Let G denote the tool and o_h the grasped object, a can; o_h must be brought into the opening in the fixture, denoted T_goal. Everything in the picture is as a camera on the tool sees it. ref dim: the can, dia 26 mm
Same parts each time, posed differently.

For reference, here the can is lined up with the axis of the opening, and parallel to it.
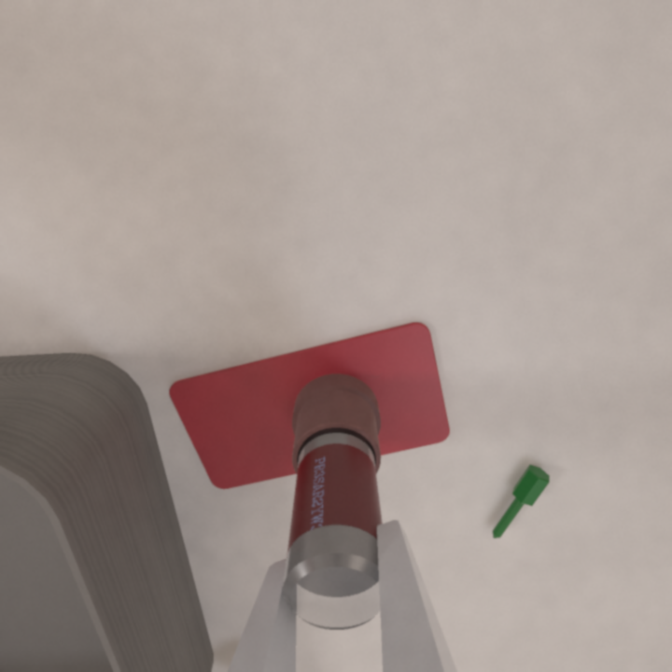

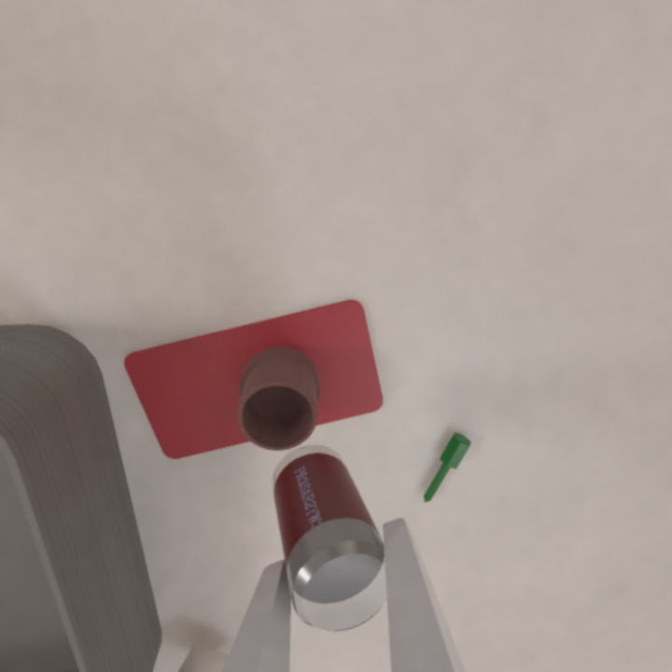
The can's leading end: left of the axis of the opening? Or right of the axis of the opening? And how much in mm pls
right, 12.1 mm
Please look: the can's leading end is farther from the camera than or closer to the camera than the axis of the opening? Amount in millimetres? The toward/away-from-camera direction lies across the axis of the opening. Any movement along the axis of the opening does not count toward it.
farther, 9.2 mm
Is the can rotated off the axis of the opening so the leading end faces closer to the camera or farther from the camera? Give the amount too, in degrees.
farther, 6°
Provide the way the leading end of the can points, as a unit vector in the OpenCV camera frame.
[-0.24, -0.25, 0.94]

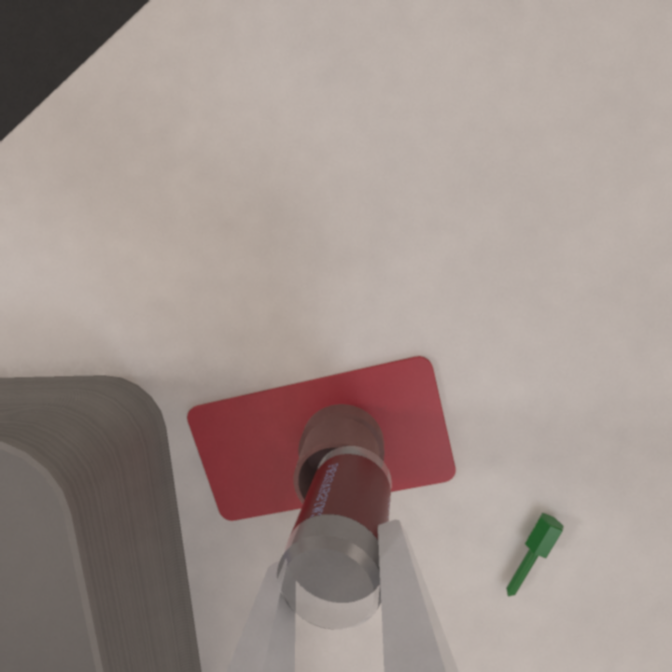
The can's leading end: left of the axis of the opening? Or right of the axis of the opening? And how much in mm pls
right, 6.0 mm
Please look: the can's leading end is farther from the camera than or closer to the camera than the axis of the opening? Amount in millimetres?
closer, 3.7 mm
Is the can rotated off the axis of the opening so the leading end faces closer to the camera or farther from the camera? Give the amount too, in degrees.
0°
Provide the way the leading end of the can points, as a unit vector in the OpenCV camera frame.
[0.17, -0.21, 0.96]

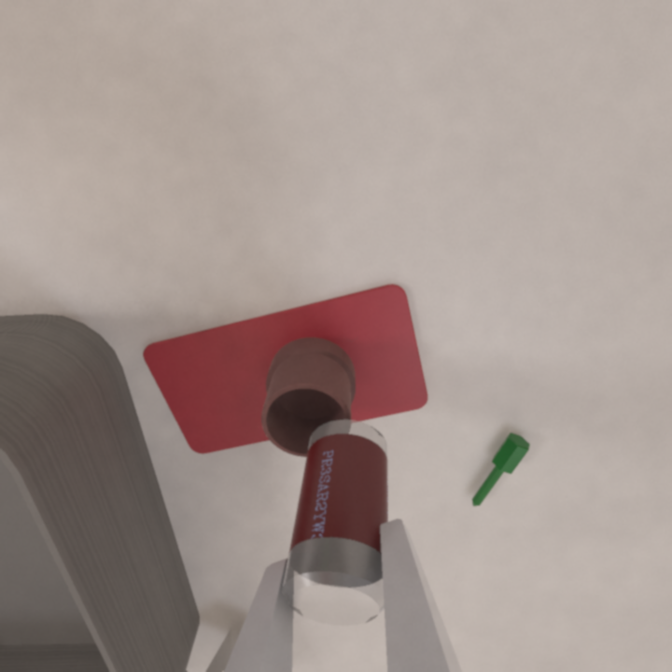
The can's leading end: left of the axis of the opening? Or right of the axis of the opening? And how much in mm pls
right, 14.8 mm
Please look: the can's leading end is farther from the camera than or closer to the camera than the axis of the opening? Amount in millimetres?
farther, 3.6 mm
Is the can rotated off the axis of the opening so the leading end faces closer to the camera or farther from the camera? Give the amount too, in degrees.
closer, 11°
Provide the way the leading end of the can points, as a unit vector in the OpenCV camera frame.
[0.10, -0.59, 0.80]
